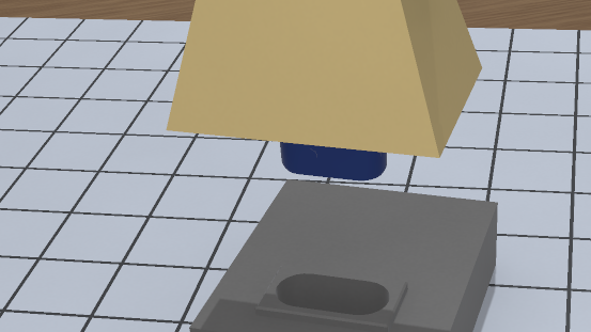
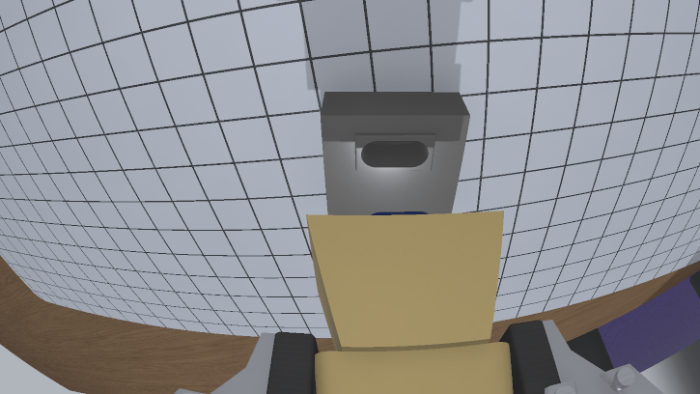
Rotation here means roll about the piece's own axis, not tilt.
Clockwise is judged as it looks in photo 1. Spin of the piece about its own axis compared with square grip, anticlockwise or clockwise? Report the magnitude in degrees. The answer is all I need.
0 degrees
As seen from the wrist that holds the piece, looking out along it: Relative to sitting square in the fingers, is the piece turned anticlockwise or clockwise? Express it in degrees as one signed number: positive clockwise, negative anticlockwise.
0
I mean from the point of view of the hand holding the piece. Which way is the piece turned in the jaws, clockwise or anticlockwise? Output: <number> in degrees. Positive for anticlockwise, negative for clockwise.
0
